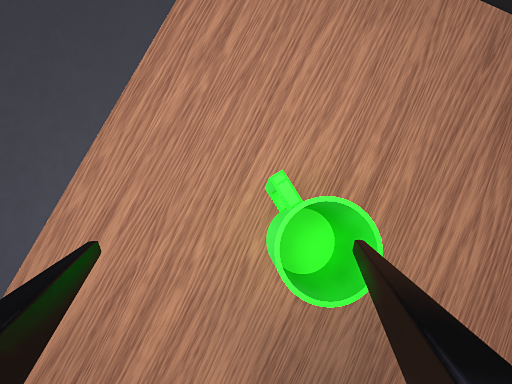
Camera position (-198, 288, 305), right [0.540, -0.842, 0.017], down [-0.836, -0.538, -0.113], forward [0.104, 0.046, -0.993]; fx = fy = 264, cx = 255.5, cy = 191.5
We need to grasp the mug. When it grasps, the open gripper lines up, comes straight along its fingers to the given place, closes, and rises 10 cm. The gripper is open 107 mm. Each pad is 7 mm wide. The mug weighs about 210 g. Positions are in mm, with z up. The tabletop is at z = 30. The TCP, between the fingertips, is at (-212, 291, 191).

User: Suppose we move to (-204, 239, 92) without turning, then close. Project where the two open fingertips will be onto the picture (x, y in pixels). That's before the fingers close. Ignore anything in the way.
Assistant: (231, 263) and (366, 262)

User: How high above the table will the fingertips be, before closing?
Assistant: 62 mm

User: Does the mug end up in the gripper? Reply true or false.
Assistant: true
